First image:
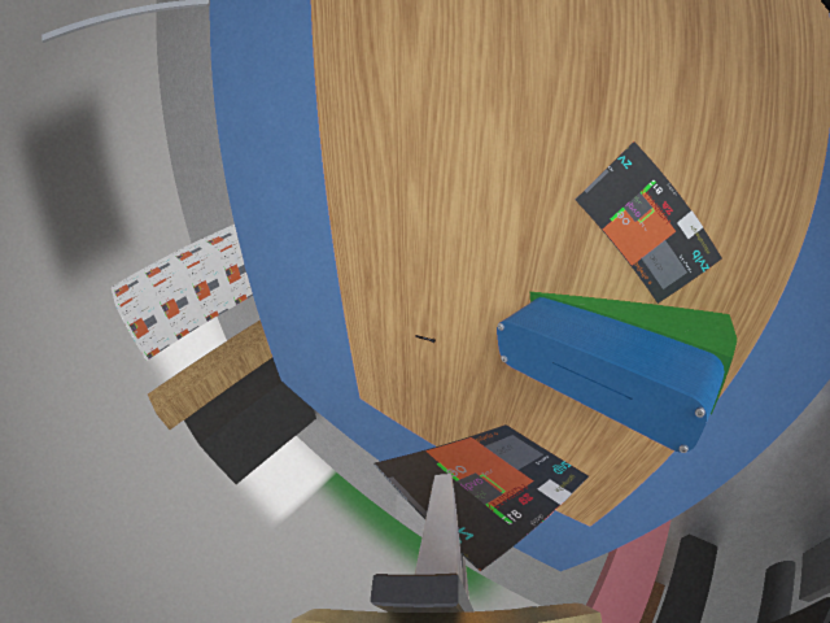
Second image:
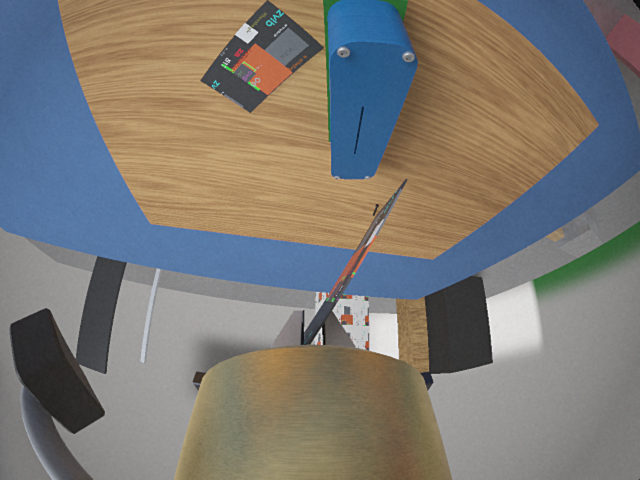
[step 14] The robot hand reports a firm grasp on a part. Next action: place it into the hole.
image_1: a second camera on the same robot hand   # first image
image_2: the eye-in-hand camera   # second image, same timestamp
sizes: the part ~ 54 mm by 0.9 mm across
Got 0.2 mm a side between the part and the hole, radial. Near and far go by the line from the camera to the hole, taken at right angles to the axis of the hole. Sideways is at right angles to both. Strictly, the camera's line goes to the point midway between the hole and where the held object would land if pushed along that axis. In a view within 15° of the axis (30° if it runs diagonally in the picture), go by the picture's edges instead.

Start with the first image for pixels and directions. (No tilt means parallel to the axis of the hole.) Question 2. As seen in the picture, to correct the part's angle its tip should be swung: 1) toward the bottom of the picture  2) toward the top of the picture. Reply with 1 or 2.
2
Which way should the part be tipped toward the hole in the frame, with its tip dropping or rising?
rising
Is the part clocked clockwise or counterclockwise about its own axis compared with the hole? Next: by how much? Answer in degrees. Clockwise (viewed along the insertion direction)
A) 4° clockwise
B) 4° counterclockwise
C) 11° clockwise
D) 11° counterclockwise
A
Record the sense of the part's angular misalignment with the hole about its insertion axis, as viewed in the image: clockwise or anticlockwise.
clockwise
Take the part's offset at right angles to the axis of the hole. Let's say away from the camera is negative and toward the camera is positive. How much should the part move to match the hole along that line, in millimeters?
+11.6 mm
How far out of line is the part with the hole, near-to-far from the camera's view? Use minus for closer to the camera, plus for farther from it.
+11.6 mm
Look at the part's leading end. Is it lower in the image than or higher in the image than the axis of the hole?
lower
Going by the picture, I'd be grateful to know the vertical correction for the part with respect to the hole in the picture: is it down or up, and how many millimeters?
Up, 9.5 mm
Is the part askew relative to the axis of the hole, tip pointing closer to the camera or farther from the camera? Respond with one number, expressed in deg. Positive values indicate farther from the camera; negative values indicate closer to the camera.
+31
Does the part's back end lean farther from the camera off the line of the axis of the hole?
no
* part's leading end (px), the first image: [545, 449]
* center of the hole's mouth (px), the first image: [590, 380]
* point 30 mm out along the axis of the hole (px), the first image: [559, 411]
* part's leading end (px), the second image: [389, 200]
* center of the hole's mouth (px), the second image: [358, 133]
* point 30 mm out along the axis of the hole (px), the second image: [361, 178]
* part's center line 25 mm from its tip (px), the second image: [367, 238]
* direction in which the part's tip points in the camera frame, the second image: [0.54, -0.82, 0.19]
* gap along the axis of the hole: 44.2 mm
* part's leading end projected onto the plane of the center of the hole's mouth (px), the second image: [382, 131]
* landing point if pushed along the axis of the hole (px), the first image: [592, 401]
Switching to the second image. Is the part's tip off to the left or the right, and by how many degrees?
The right, 29°
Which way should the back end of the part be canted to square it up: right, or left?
It should be canted right.
